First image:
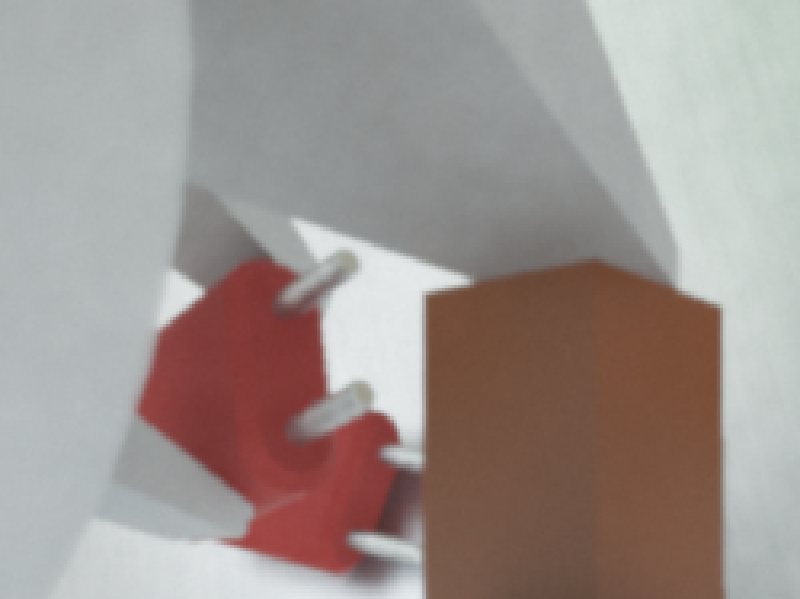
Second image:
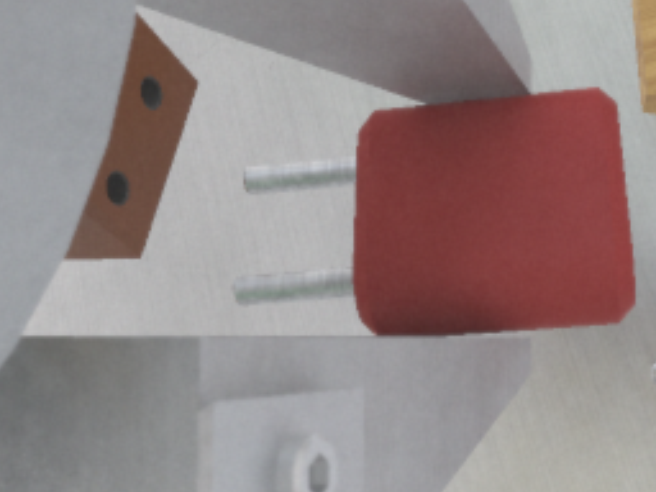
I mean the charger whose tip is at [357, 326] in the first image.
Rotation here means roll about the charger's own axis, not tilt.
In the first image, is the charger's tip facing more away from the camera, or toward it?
Toward
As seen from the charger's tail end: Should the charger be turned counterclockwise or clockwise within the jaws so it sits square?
Counterclockwise
